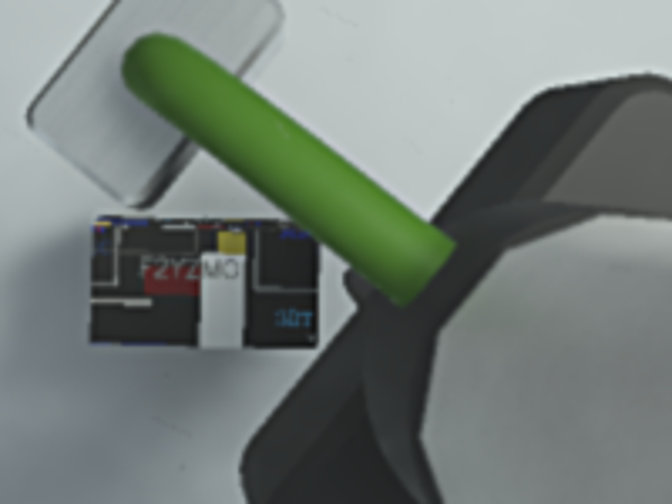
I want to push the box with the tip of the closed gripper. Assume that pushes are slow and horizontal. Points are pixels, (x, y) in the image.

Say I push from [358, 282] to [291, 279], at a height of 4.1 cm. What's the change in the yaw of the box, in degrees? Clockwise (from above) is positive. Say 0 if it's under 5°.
0
